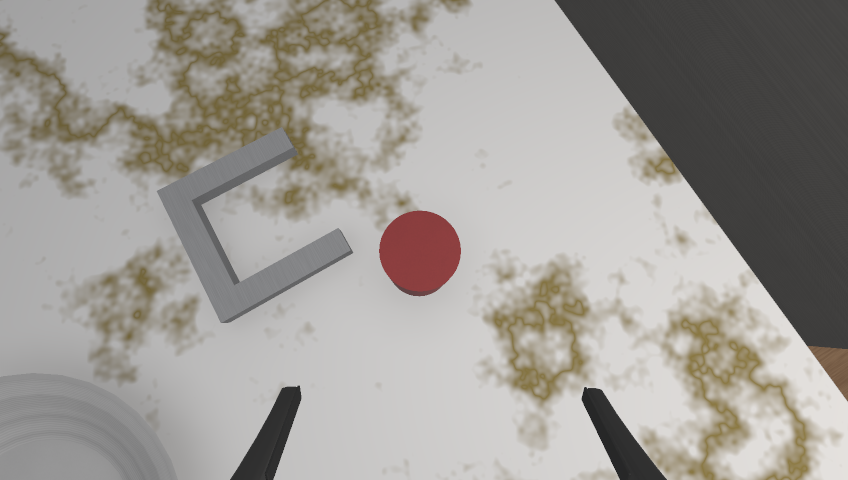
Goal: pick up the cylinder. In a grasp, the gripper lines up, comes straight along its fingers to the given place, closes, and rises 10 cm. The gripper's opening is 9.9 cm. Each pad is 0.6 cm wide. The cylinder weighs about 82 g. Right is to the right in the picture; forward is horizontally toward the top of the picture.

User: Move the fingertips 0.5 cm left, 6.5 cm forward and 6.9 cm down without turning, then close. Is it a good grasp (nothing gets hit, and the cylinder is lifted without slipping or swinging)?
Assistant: Yes

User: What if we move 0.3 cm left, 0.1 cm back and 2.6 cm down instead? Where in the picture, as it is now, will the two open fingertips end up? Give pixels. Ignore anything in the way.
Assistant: (311, 381) and (549, 382)

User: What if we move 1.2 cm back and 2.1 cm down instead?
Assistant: (314, 412) and (562, 413)
